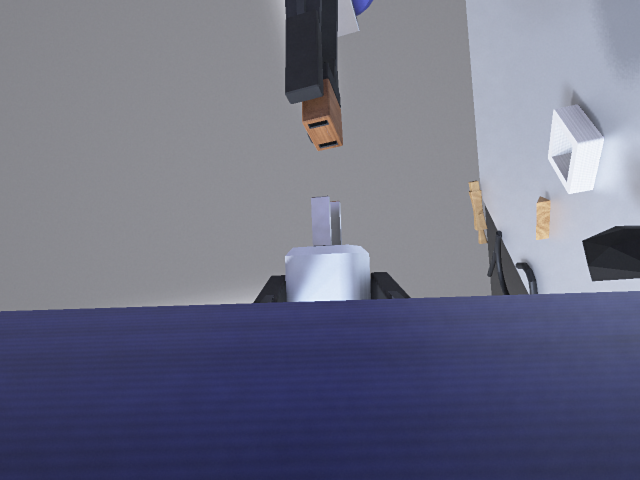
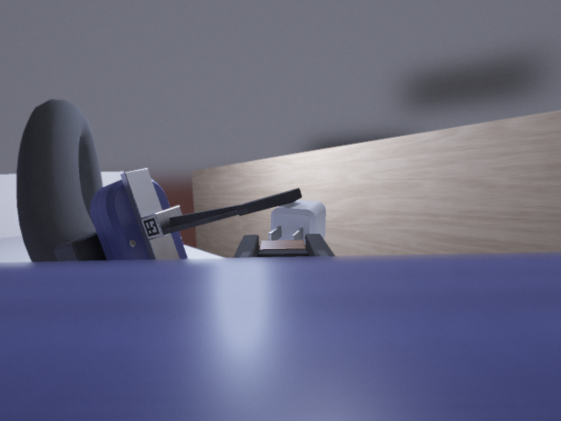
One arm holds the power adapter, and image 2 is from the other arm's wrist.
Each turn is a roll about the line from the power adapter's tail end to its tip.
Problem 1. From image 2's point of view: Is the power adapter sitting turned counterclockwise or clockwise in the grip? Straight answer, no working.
Clockwise
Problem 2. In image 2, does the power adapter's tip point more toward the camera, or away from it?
Toward
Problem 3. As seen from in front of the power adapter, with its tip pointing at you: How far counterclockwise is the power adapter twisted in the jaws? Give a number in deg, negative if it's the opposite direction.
-18
